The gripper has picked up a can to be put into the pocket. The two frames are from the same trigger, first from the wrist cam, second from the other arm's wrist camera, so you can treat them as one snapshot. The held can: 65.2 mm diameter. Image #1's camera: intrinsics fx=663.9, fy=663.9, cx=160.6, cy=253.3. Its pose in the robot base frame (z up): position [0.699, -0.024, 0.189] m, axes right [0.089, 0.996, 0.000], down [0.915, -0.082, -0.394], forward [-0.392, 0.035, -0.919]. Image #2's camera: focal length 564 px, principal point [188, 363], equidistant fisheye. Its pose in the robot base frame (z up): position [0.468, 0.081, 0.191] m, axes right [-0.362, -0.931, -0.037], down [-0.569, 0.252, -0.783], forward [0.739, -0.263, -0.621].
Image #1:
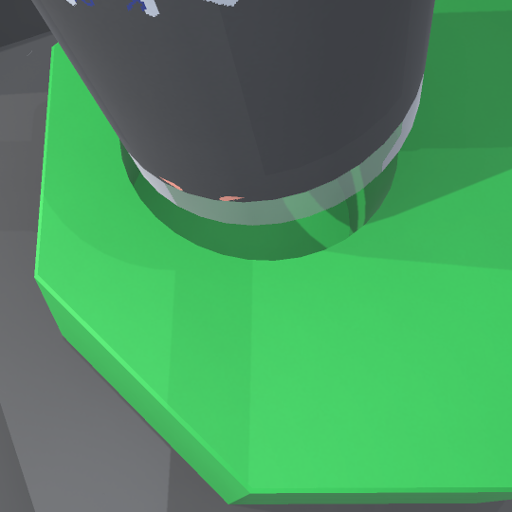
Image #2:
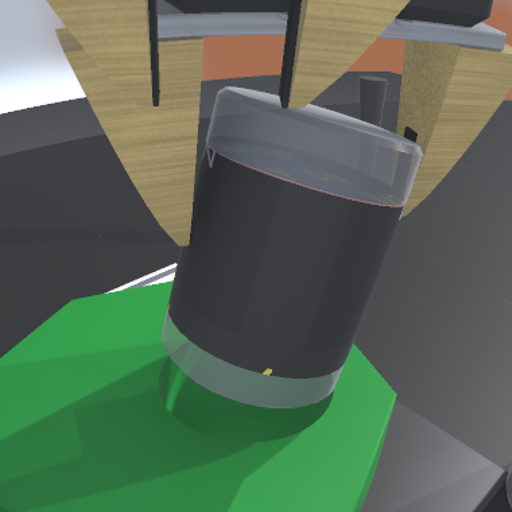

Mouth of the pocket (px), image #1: [258, 132]
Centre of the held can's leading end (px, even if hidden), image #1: [264, 94]
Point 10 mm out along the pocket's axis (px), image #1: [264, 107]
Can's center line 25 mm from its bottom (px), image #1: [247, 19]
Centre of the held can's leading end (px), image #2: [249, 355]
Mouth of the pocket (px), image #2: [246, 378]
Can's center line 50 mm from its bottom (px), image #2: [289, 226]
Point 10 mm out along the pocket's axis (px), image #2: [247, 357]
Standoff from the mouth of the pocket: 0.0123 m
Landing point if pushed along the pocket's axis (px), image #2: [248, 381]
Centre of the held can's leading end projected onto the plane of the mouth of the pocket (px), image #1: [256, 125]
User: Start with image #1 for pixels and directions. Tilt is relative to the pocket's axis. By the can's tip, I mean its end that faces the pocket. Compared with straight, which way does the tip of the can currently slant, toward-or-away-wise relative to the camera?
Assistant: Away from the camera
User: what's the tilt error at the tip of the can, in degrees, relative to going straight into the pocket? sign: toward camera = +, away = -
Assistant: -6°
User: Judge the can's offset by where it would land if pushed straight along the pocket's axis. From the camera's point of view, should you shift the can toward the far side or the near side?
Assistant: The near side
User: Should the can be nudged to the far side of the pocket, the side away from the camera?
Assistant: No
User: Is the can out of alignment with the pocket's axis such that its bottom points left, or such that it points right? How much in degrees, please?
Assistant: Right, 15 degrees
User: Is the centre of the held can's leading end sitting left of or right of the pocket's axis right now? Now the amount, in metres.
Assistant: Left, 0.0007 m
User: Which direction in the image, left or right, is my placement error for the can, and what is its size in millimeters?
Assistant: Left, 0.7 mm
